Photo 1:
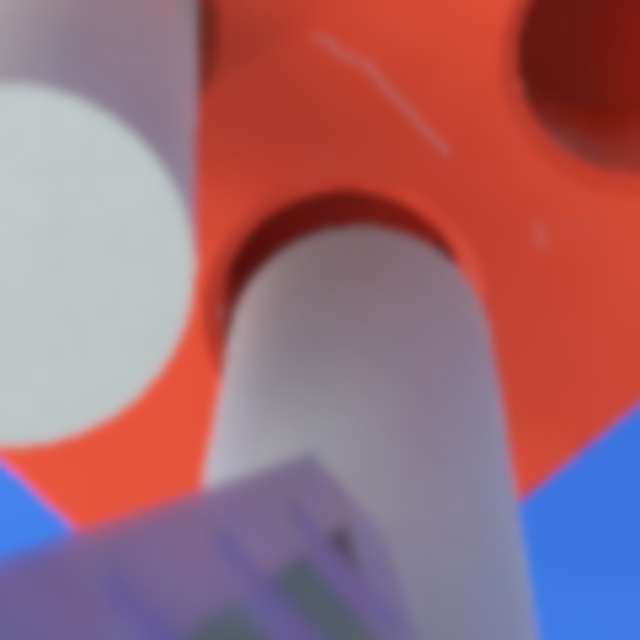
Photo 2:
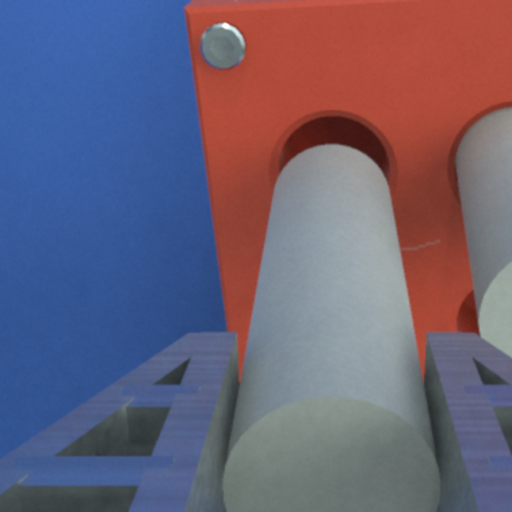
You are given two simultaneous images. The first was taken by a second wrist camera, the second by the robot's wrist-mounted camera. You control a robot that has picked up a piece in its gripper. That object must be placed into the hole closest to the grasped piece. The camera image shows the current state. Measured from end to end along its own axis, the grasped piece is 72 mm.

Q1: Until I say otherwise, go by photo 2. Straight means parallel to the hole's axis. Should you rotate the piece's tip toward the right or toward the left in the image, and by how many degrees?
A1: Toward the right, 3°
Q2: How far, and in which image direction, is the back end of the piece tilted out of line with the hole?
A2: 3° to the right
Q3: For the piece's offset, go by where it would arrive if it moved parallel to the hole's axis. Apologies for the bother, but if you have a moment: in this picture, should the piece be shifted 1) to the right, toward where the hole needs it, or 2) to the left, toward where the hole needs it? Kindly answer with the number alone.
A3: 2
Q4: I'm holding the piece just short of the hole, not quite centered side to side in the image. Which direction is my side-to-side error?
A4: Rightward.
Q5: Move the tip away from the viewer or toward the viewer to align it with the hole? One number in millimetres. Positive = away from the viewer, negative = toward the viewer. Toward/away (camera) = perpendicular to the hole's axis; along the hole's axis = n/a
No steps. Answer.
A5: -0.8
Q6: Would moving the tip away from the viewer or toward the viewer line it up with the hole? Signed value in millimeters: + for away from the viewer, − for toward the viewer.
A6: -0.8
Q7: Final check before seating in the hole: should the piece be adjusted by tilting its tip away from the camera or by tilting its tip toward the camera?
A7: It should be adjusted by tilting its tip 3° toward the camera.
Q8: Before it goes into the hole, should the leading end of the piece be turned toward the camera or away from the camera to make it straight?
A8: toward
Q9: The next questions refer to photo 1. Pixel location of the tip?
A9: [360, 352]
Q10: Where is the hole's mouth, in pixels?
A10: [344, 314]
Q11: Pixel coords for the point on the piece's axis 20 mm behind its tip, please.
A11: [359, 465]
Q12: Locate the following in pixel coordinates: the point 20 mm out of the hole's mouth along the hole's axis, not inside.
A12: [364, 421]
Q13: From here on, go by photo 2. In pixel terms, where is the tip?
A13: [331, 202]
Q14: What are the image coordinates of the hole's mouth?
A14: [333, 173]
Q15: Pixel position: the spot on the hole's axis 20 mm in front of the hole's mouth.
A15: [323, 221]
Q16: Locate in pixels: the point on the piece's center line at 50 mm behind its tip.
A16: [331, 361]
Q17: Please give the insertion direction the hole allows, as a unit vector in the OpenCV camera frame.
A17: [0.07, -0.47, 0.88]
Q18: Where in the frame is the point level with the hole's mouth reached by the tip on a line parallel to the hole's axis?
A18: [336, 179]
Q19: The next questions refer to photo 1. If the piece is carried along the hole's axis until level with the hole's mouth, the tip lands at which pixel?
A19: [350, 302]
